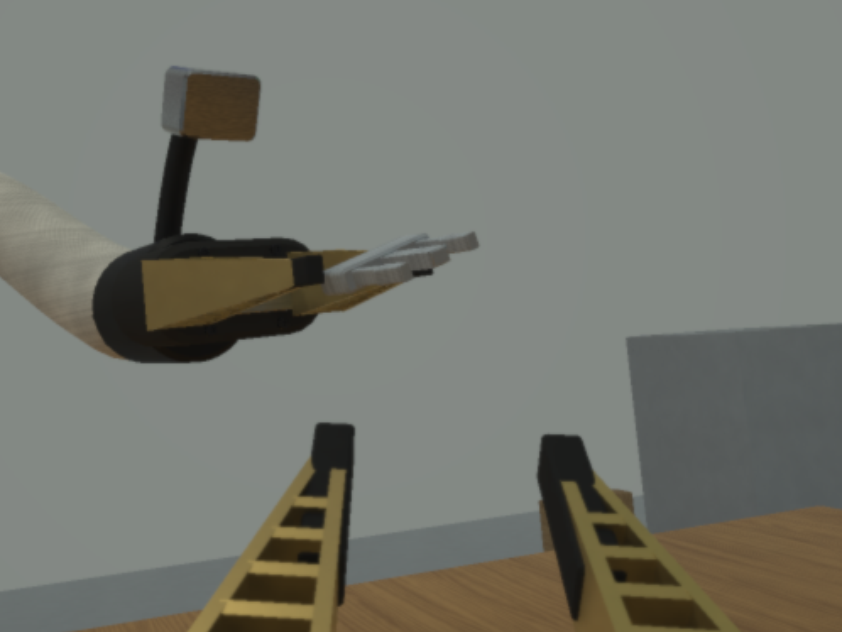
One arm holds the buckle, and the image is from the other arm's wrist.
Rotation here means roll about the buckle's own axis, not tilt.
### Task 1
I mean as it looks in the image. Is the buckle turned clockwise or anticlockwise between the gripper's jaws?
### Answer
Anticlockwise
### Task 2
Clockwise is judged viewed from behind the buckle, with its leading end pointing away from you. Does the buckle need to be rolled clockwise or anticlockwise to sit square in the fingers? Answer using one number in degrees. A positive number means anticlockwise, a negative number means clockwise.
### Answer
17
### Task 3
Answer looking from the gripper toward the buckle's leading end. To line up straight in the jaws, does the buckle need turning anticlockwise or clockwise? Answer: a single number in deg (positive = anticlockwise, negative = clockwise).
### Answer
17
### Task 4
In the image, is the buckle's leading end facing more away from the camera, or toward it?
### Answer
Toward
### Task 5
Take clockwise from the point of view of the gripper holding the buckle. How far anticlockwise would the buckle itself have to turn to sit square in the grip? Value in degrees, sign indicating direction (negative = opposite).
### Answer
17
